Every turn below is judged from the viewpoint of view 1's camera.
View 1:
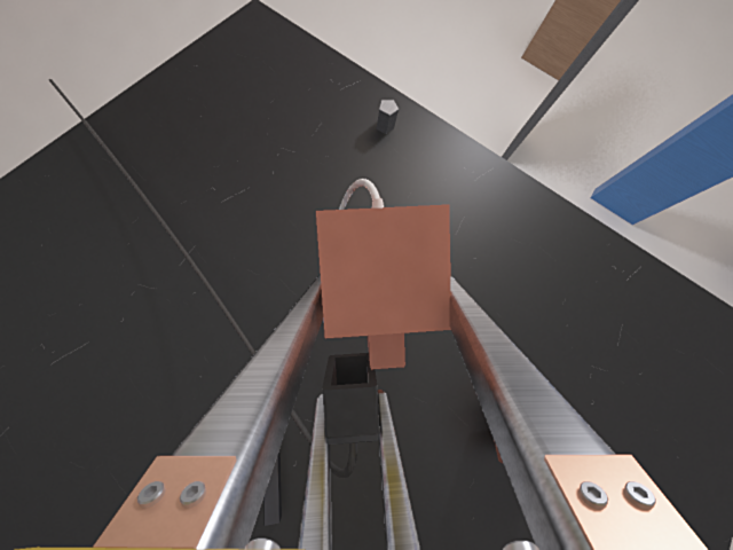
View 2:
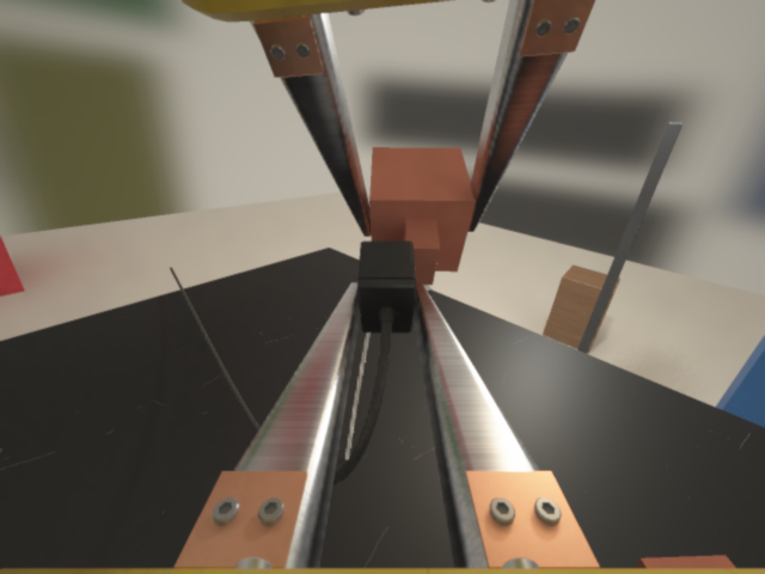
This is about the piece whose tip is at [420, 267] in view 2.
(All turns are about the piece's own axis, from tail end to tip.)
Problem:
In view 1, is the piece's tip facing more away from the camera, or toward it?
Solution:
away

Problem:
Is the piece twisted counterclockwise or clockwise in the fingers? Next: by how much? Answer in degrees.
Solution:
5 degrees counterclockwise
